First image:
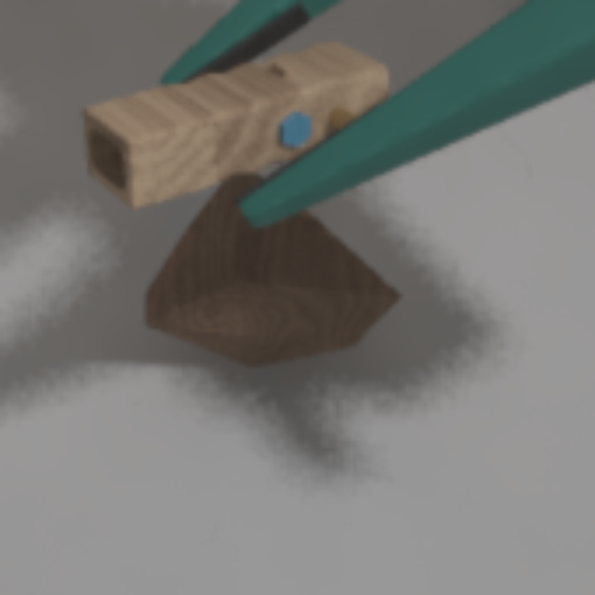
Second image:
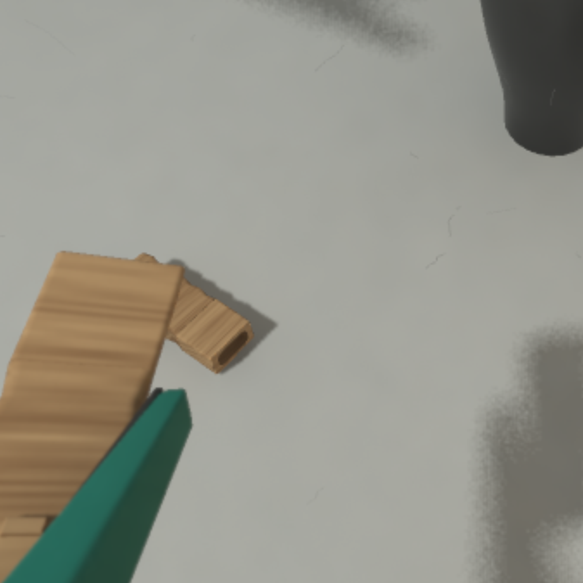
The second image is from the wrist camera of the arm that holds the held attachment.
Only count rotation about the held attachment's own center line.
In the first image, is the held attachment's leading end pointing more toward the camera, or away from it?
Toward
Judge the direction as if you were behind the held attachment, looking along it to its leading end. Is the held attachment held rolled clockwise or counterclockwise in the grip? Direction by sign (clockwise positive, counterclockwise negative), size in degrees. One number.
28.3
